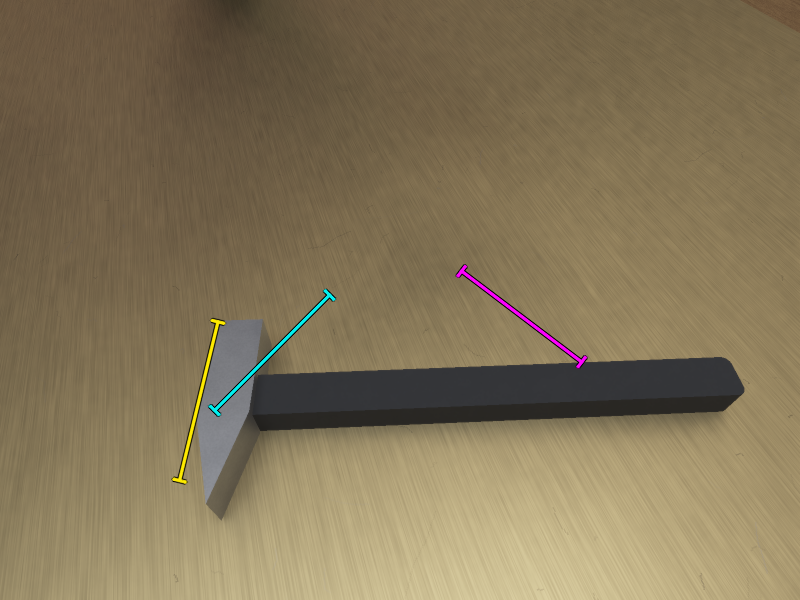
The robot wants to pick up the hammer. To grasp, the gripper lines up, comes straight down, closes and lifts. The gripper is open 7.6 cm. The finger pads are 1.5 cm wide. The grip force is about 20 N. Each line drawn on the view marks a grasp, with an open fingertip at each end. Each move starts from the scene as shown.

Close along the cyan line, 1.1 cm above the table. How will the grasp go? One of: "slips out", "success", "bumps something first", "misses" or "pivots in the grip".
bumps something first

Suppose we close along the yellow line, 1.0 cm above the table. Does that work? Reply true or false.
false

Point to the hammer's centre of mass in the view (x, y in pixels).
[272, 394]
